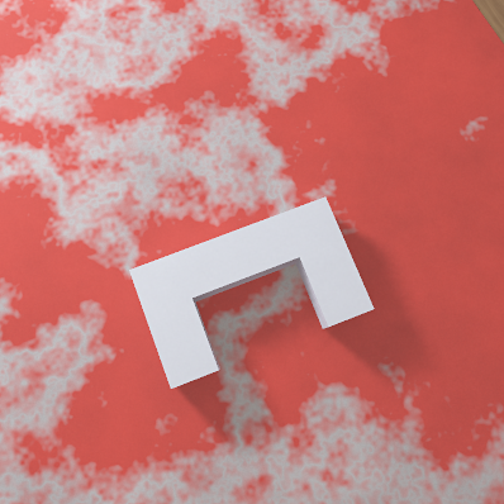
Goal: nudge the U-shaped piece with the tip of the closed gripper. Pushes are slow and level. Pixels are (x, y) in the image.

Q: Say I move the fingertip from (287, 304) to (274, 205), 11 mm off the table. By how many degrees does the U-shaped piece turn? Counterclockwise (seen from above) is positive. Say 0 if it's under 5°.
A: 30
